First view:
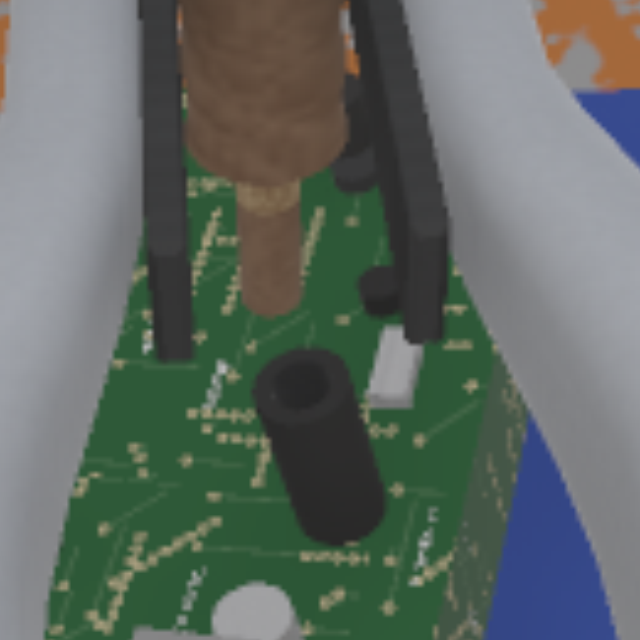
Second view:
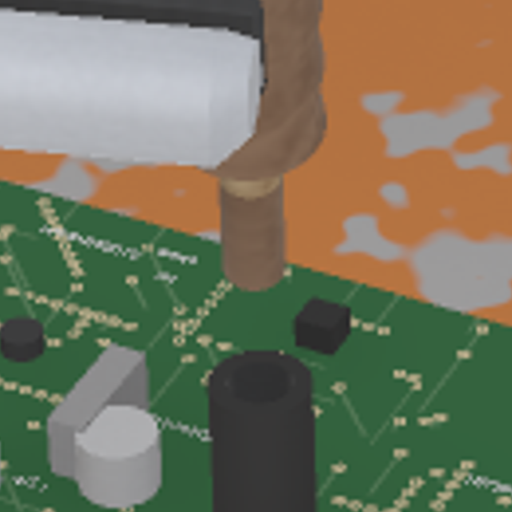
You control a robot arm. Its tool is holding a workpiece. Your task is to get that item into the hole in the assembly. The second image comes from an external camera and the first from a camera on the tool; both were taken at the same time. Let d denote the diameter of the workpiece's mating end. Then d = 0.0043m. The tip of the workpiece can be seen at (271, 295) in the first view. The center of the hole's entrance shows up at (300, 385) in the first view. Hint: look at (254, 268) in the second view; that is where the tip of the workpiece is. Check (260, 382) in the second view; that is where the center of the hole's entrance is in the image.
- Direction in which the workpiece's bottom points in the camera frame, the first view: [0.09, 0.83, 0.55]
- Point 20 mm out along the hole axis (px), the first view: (236, 192)
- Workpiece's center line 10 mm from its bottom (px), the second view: (250, 169)

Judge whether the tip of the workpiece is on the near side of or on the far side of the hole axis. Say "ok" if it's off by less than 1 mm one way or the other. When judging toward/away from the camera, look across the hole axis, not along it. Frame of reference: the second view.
ok

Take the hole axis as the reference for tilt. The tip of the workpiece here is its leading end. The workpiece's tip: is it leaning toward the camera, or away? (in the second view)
away

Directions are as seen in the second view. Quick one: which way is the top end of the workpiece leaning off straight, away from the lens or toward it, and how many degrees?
Toward the lens, 12°
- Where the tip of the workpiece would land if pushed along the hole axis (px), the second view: (259, 382)
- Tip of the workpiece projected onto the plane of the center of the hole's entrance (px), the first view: (301, 385)
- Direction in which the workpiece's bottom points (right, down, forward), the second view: [-0.05, 0.63, 0.77]
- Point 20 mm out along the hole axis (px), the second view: (250, 146)
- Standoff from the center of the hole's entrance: 0.0099 m
